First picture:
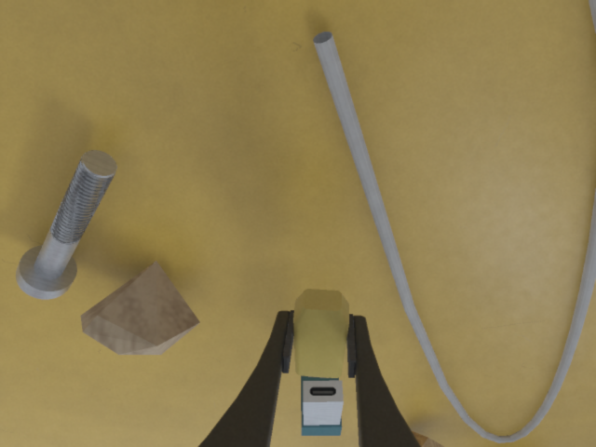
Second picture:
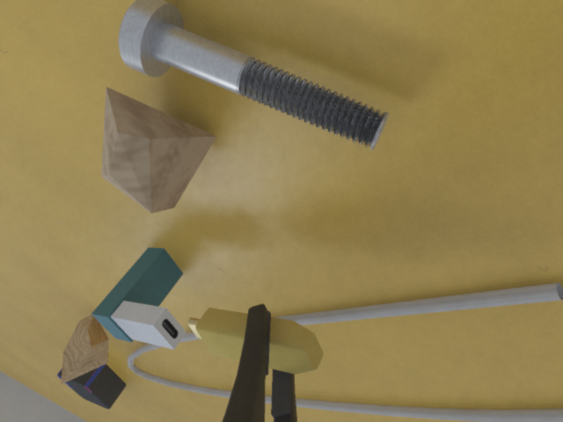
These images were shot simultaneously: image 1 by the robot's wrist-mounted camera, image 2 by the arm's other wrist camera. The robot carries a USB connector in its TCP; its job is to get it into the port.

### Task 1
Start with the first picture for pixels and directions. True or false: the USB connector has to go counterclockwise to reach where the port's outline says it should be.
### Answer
True.

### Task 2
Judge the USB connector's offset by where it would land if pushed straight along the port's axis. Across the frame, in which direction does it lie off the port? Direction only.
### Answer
left

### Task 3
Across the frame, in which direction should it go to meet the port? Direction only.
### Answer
right

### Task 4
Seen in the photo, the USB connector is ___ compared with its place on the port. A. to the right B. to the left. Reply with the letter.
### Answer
B

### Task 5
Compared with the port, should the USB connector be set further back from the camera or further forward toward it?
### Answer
Further forward

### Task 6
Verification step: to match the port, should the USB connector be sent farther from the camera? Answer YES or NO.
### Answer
NO

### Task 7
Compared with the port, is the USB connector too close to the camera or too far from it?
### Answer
Too far
